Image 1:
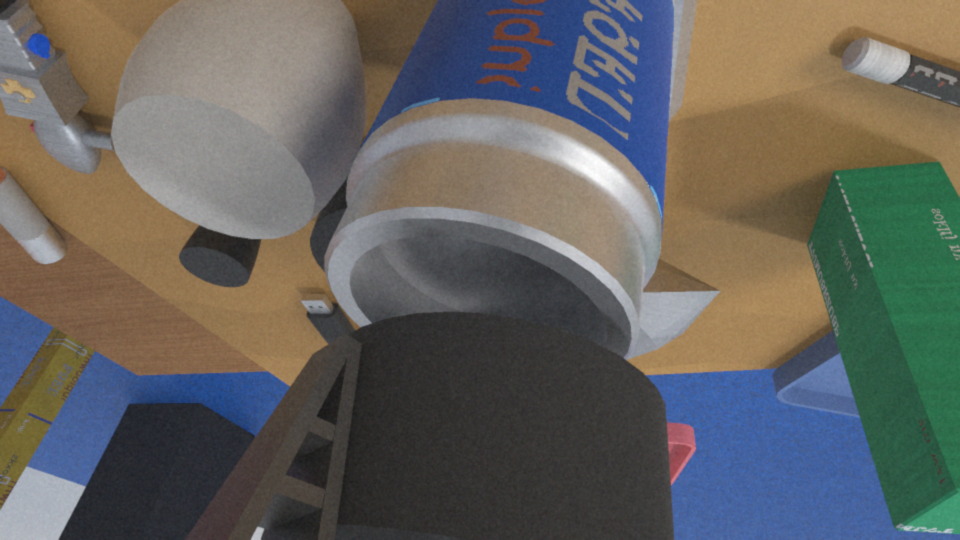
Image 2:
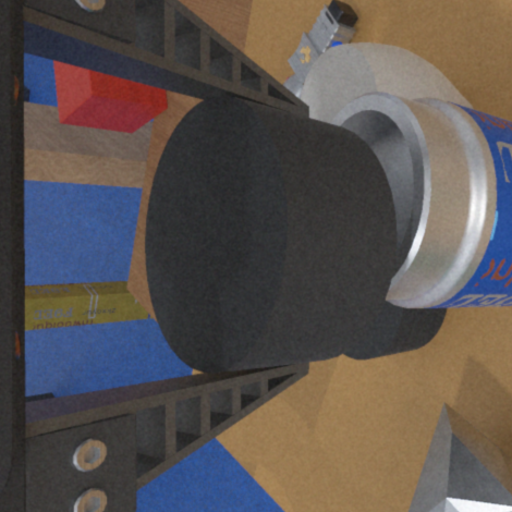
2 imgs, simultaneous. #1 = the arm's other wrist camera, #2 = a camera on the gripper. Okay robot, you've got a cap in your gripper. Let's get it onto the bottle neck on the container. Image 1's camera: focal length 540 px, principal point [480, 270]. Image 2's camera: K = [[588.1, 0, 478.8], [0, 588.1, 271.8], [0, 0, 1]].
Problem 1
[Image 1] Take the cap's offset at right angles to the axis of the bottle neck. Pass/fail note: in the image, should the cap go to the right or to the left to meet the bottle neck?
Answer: To the left

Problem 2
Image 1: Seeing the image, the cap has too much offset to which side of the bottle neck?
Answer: The right
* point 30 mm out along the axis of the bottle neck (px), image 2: [245, 180]
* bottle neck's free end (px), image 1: [474, 320]
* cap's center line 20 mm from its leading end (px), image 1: [472, 527]
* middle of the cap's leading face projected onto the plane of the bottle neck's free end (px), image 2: [348, 245]
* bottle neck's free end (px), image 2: [358, 196]
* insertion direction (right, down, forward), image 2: [0.69, 0.03, 0.72]
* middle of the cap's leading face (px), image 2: [315, 242]
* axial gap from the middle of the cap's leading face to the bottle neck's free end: 9.8 mm

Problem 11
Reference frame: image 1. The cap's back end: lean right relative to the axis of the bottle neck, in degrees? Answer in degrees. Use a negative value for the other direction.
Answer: 4

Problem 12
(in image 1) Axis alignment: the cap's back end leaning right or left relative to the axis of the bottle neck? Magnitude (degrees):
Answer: right, 4 deg

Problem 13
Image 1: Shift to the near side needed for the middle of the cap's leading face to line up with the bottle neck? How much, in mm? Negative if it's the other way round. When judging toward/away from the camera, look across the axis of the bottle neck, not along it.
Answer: 11.5

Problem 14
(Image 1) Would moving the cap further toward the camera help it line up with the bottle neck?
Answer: Yes
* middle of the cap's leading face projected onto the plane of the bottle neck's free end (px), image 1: [502, 358]
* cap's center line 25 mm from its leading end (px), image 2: [219, 235]
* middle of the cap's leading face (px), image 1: [491, 407]

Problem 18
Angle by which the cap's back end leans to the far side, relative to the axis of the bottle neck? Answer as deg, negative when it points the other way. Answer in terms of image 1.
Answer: -4

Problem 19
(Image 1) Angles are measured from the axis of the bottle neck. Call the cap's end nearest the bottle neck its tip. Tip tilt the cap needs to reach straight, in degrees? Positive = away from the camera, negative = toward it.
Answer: -4°

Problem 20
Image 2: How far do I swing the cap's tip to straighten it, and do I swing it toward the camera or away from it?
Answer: 6°, toward the camera

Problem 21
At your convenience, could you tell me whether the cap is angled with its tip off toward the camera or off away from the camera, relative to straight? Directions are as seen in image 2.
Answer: Away

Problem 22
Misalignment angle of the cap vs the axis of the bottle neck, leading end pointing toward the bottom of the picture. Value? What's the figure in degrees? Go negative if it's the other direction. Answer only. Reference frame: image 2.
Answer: 1

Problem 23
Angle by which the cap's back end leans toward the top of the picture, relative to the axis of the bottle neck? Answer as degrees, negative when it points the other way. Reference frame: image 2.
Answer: 1
